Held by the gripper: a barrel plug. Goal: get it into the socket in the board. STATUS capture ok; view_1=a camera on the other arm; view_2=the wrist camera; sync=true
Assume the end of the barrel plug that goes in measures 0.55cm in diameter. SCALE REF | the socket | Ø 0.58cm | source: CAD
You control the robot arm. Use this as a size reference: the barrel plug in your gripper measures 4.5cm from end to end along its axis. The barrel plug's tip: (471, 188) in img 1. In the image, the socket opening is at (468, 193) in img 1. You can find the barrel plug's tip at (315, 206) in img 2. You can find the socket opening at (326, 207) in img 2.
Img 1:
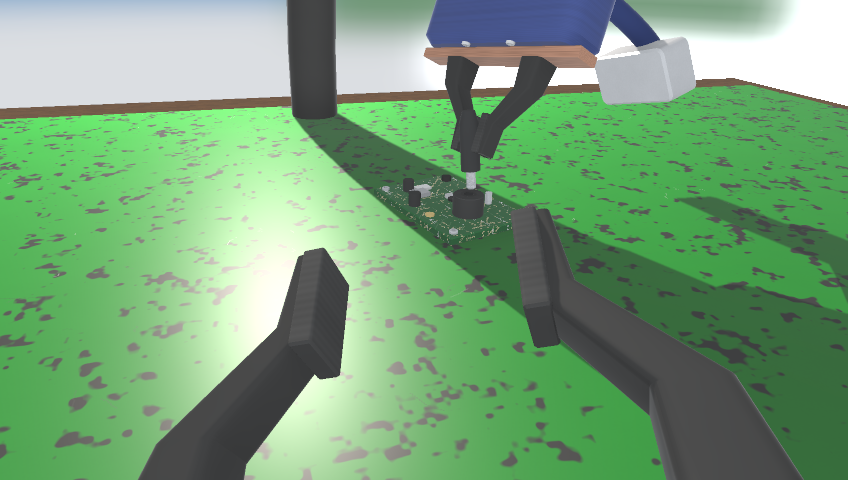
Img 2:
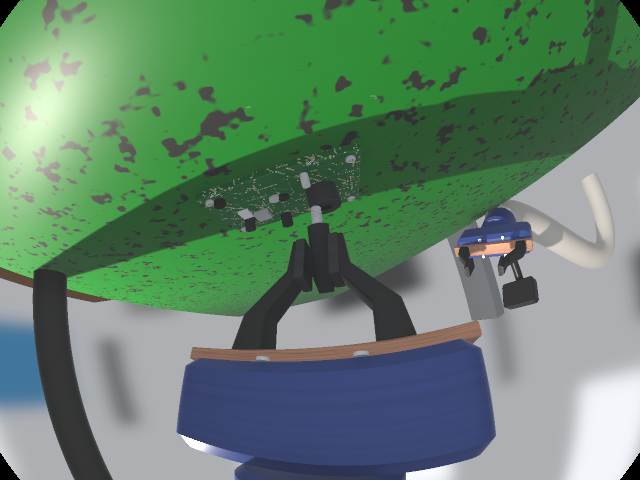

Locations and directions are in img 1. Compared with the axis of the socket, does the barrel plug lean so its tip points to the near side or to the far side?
Near side
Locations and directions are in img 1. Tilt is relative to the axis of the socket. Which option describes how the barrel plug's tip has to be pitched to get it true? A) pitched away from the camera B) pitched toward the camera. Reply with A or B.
A
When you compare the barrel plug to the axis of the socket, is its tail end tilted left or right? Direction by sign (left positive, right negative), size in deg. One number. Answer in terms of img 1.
5
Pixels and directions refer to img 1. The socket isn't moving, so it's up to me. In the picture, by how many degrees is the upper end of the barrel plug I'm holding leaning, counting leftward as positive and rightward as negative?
5°
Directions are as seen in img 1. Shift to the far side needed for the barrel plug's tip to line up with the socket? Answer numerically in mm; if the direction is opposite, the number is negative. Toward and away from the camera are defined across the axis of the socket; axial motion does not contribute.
-7.9
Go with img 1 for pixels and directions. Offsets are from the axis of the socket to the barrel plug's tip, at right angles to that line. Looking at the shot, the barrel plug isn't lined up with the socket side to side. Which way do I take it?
Left
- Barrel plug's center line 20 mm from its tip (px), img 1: (470, 154)
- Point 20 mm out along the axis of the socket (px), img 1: (470, 160)
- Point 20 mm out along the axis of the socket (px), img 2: (335, 241)
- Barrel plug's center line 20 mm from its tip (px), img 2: (320, 243)
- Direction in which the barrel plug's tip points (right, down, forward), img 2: [-0.13, -0.96, 0.25]
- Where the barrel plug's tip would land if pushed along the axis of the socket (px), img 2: (315, 206)
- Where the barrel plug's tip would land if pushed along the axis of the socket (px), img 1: (471, 189)
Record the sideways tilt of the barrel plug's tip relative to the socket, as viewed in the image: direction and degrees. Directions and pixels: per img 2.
Right, 7°
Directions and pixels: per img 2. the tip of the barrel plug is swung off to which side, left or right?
right
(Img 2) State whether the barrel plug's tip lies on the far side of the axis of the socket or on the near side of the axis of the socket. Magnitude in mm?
5.8 mm to the near side
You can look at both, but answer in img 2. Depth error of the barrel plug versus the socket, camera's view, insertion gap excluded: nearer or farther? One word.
nearer
